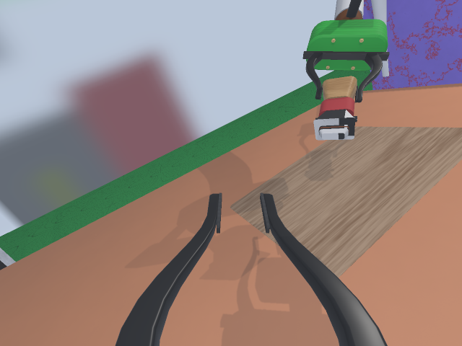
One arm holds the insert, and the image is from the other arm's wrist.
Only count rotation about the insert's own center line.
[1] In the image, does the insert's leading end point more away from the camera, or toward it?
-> toward
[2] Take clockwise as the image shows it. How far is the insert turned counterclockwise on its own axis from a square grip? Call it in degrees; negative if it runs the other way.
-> 13
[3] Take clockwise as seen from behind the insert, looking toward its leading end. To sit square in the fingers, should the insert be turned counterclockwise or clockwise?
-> counterclockwise
